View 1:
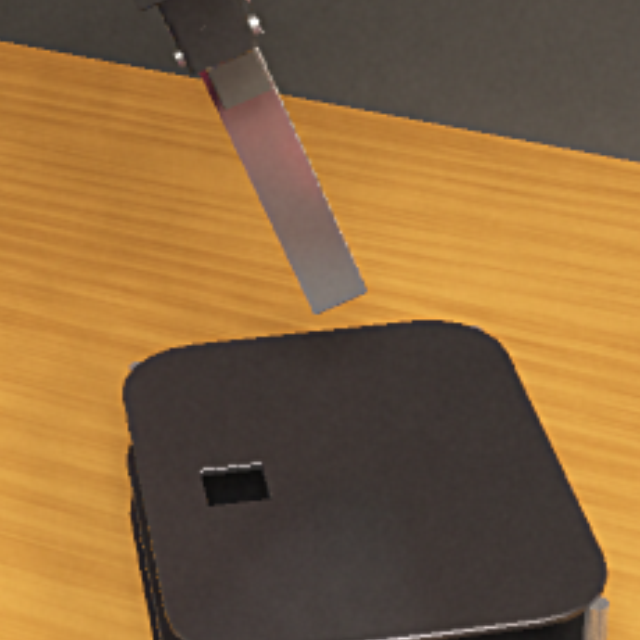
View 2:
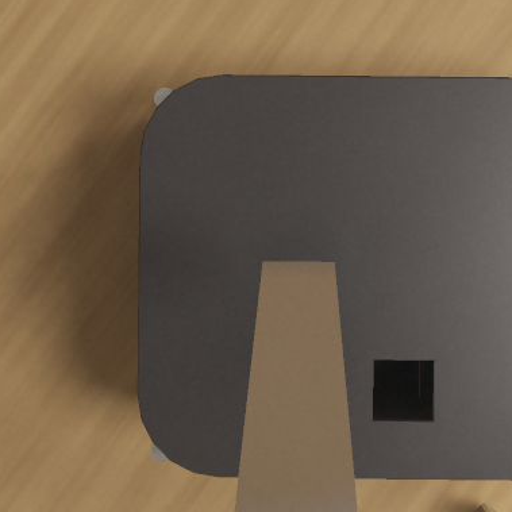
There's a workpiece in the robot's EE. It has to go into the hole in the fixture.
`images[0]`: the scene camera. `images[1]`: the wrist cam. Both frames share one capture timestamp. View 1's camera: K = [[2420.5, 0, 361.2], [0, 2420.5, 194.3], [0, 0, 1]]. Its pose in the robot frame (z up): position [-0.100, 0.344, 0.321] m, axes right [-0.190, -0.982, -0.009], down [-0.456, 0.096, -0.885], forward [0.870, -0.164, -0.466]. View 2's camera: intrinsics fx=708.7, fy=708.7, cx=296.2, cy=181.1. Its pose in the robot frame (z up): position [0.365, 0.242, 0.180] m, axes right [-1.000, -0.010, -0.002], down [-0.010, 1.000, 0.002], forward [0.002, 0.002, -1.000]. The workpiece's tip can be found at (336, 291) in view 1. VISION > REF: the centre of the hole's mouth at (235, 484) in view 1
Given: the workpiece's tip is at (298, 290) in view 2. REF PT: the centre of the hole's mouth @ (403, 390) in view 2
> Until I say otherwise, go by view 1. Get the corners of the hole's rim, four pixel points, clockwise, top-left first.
(199, 470), (261, 463), (271, 498), (208, 505)

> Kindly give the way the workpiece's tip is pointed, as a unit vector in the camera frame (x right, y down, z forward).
[0.36, 0.79, 0.49]

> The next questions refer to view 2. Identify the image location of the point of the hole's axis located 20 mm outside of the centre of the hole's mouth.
(418, 420)

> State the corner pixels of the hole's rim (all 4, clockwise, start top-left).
(373, 360), (433, 360), (433, 421), (372, 420)

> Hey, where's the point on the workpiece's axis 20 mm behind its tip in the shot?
(297, 353)

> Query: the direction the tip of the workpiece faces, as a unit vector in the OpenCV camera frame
[0.01, -0.36, 0.93]

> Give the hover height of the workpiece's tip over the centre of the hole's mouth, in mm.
32

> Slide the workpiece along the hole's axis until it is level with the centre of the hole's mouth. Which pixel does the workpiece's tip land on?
(298, 269)

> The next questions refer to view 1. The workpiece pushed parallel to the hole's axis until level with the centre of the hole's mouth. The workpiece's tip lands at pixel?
(338, 411)

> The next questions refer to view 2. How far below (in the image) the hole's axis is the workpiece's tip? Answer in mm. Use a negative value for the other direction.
-28

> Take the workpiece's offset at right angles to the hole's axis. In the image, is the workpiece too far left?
Yes

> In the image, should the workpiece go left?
No

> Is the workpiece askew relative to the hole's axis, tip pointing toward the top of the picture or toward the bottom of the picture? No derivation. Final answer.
up

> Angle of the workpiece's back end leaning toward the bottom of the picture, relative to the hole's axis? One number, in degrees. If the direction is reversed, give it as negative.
21

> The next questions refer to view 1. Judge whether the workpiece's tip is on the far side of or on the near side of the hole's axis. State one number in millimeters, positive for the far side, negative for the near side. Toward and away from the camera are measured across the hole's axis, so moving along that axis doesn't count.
28

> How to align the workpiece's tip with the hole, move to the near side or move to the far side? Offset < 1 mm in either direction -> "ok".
near side

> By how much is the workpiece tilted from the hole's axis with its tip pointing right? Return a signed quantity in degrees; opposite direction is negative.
21

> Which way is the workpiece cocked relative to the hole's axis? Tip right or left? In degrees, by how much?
21° right
